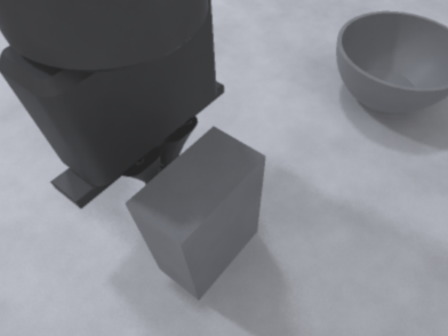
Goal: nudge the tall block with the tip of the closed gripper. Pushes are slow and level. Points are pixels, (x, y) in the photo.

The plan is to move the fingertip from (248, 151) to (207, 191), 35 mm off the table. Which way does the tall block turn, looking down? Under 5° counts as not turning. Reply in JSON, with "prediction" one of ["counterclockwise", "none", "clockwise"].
{"prediction": "counterclockwise"}
